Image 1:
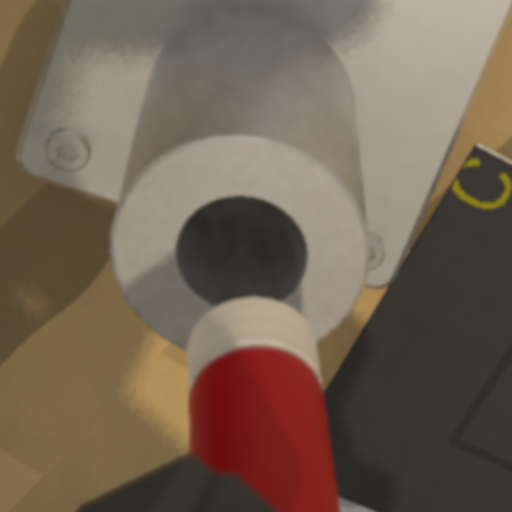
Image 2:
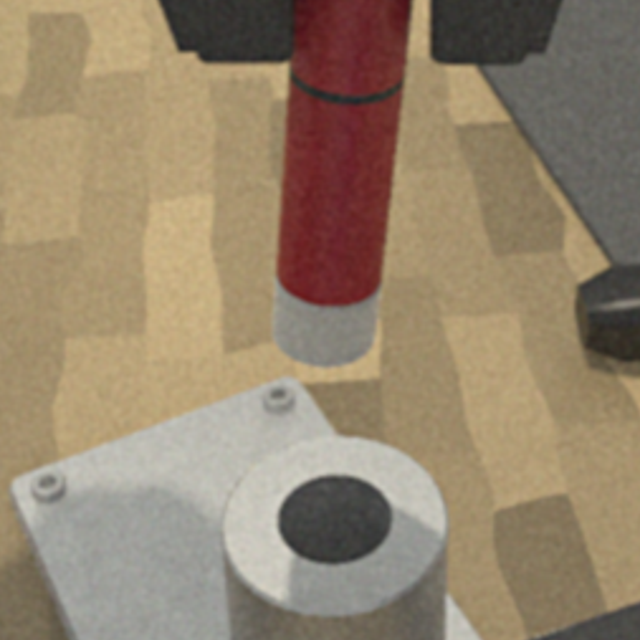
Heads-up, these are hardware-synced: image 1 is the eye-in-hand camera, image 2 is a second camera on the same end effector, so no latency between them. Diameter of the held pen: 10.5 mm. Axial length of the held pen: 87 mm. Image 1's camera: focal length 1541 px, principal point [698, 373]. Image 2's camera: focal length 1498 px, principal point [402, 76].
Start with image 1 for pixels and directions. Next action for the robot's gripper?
Tilt the held pen's back end 4° to the left and 4° nearer to the camera, pivoting on its leading end. Move the held pen 1 mm to the left and 2 mm further from the camera. Then slide it straight in.
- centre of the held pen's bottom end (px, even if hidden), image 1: [252, 344]
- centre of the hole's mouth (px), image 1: [242, 254]
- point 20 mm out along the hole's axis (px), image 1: [235, 350]
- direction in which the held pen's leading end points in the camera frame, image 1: [-0.27, -0.54, 0.80]
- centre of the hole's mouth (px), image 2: [334, 518]
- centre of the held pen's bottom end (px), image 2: [323, 338]
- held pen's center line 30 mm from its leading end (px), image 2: [345, 89]
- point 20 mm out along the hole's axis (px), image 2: [330, 381]
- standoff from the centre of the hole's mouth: 23 mm
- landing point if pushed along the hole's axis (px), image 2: [329, 499]
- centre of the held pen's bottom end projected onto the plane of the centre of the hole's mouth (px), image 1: [257, 233]
